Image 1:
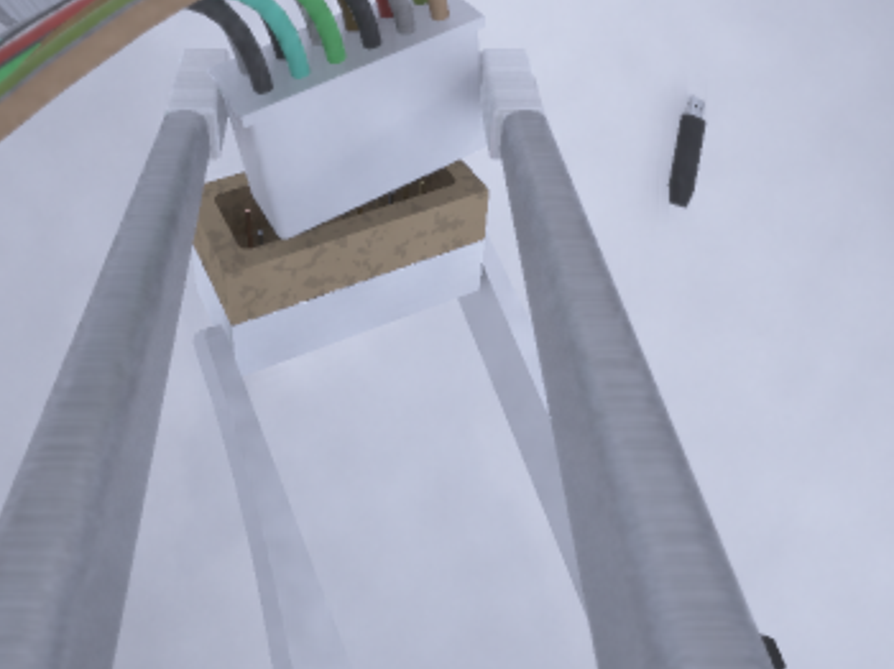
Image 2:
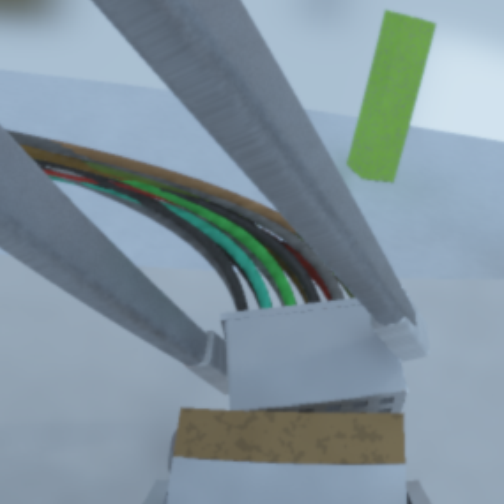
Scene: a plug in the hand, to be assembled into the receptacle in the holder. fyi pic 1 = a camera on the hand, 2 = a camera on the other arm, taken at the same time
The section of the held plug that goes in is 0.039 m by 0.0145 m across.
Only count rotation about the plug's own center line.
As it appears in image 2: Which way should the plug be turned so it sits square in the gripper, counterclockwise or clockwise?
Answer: counterclockwise

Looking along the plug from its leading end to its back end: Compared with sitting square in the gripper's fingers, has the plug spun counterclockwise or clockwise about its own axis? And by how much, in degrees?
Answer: clockwise, 26.3°

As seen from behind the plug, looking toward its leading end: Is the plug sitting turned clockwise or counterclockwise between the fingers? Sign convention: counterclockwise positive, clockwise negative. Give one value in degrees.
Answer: 26.3

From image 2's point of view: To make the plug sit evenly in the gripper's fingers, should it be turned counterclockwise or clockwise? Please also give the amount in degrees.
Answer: counterclockwise, 26.3°
